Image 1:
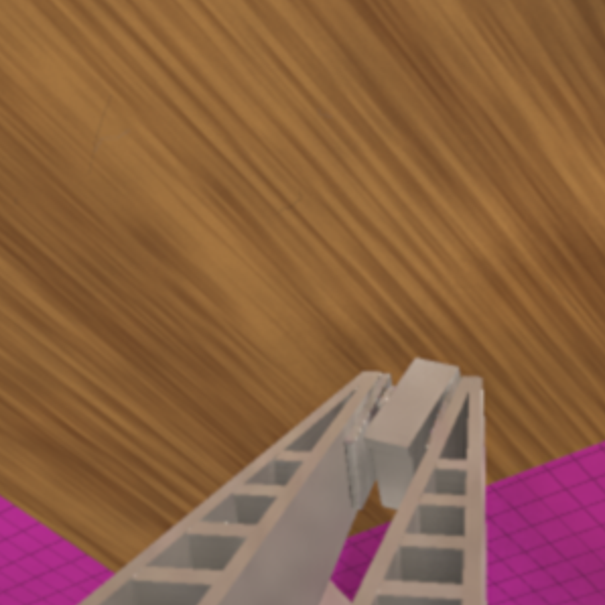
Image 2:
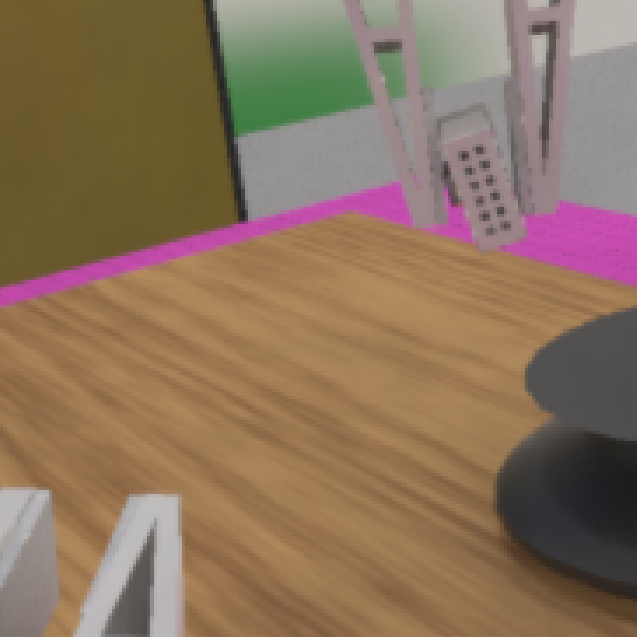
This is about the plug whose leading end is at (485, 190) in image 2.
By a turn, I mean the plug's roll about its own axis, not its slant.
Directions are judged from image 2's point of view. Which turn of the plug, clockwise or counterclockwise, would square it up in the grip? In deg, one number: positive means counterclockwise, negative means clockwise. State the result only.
-13
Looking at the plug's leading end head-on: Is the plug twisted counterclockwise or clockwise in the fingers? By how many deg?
counterclockwise, 13°
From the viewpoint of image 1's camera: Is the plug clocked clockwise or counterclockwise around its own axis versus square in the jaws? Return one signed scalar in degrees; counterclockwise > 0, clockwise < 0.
-13
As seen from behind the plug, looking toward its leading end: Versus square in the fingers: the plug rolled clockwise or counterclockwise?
clockwise
